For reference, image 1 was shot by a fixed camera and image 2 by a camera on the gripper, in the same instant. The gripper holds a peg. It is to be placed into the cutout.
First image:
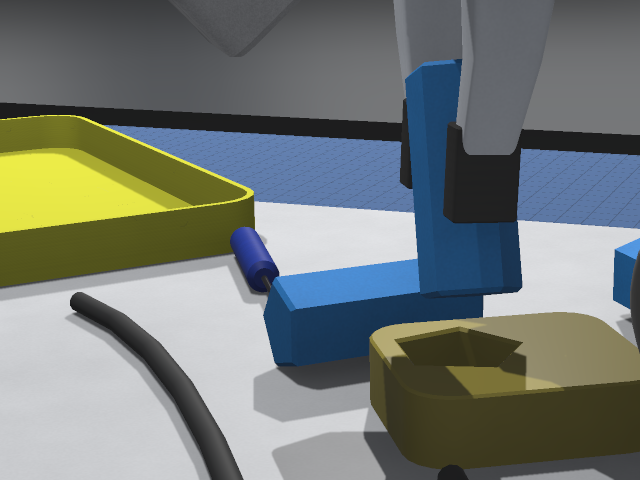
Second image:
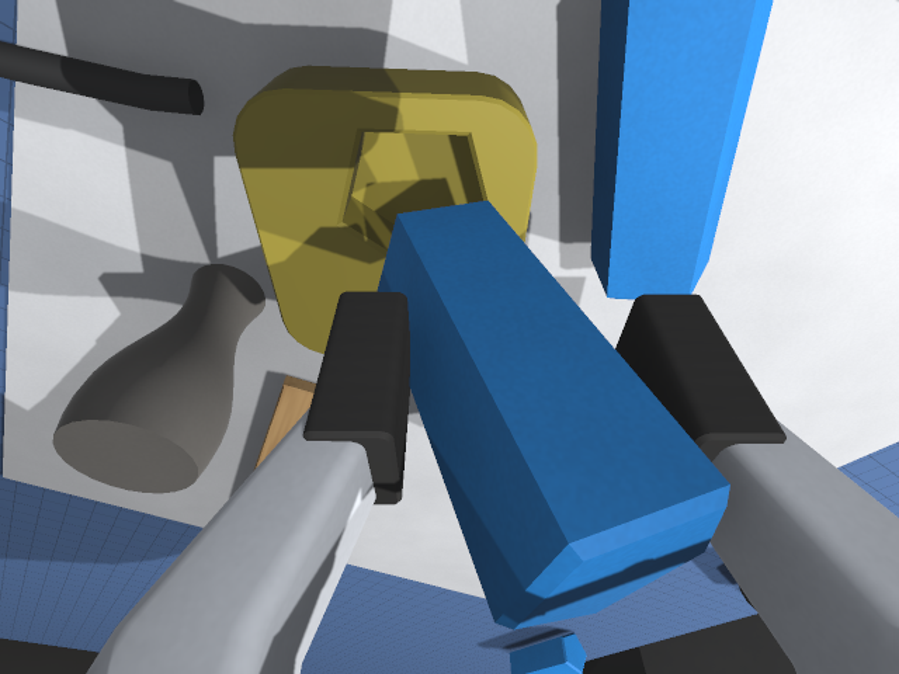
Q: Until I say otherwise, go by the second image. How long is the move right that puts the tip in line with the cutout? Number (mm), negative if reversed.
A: -6

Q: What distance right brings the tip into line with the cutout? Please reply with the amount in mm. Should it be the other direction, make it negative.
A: -6

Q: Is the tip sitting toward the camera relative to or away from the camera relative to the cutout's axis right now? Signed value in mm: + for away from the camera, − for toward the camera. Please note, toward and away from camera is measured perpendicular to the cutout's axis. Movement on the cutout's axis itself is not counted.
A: 5

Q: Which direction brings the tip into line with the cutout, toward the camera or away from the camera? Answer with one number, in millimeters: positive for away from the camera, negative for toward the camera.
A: -5

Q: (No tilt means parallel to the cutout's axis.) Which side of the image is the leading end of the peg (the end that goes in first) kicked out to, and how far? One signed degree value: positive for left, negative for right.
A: 19°

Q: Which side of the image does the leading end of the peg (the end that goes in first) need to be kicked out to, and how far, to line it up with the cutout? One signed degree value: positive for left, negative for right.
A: -19°

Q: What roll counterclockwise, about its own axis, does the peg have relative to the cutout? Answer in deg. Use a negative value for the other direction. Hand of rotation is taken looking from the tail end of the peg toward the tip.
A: 1
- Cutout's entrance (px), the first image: (457, 347)
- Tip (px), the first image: (471, 295)
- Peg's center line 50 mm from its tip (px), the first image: (456, 94)
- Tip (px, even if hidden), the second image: (441, 258)
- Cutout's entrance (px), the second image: (415, 203)
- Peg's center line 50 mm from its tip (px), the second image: (586, 508)
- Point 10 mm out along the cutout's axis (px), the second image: (412, 229)
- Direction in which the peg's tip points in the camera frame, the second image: [-0.32, -0.65, 0.68]
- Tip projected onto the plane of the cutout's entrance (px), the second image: (442, 227)
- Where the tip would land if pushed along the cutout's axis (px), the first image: (471, 339)

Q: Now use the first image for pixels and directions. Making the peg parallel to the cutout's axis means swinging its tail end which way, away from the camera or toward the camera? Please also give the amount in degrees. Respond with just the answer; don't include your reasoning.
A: Toward, 18°

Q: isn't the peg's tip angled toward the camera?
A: yes
